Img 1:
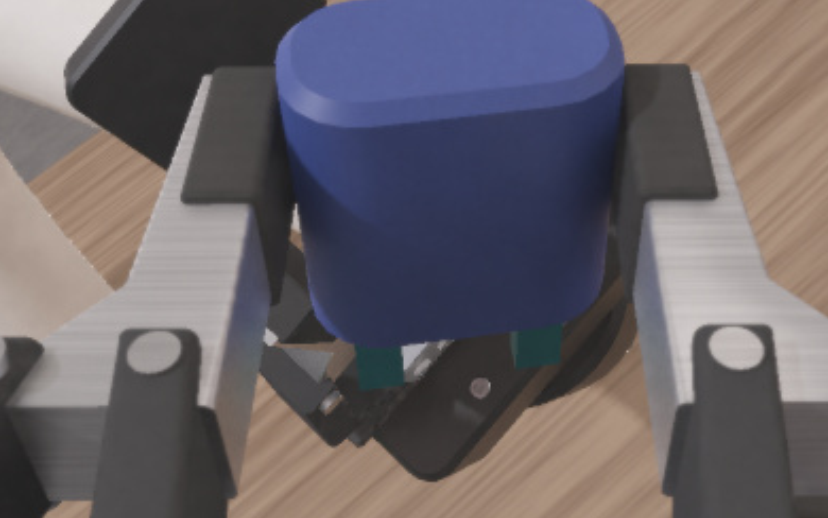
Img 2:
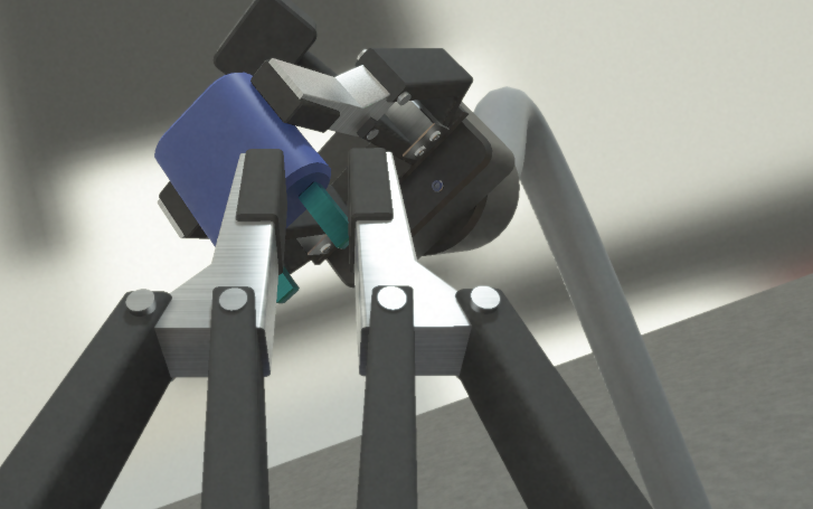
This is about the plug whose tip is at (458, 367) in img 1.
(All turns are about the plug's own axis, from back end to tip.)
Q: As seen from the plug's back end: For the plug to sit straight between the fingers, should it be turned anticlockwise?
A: no
